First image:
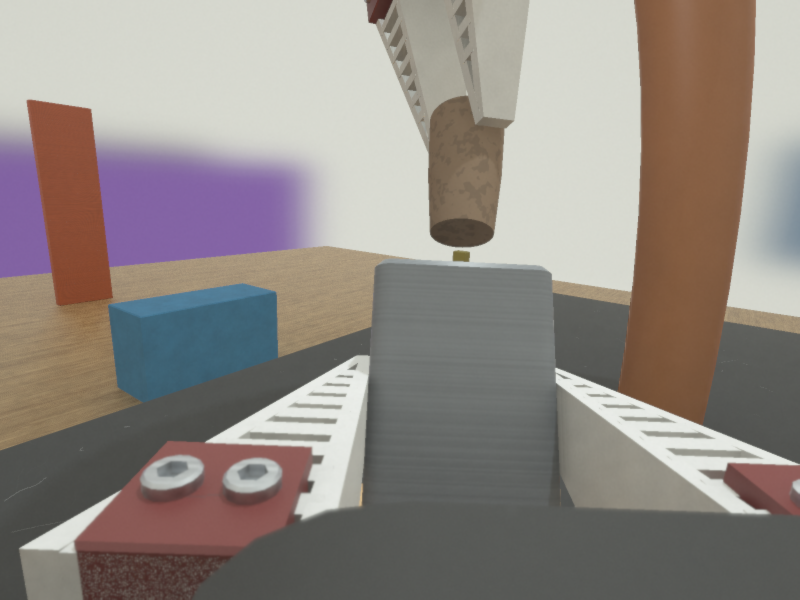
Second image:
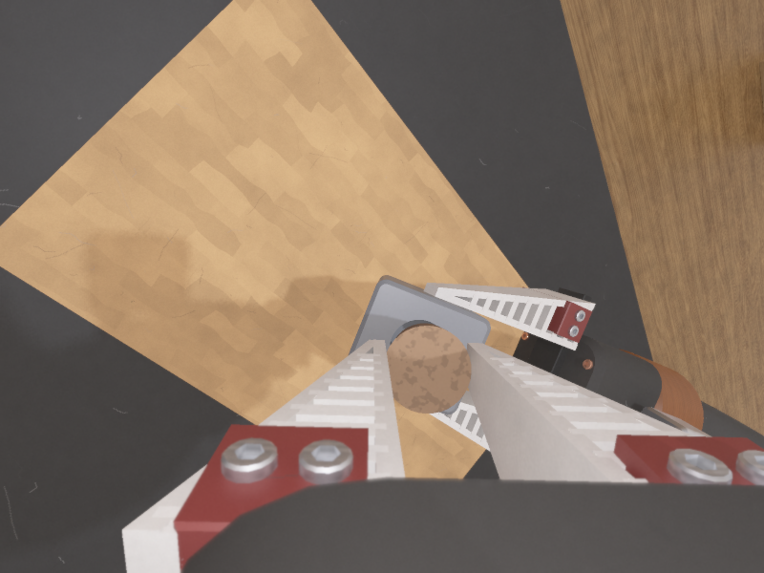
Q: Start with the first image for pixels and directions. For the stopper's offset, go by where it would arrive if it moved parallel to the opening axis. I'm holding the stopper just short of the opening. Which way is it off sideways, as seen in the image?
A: Right.
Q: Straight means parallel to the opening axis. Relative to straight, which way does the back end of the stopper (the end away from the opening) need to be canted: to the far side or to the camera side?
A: Camera side
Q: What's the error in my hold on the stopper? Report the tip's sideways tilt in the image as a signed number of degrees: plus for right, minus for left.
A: -2°
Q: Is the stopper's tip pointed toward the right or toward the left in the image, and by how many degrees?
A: Toward the left, 2°
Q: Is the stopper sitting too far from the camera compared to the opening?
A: Yes
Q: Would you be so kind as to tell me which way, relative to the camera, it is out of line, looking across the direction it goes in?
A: Away from the camera
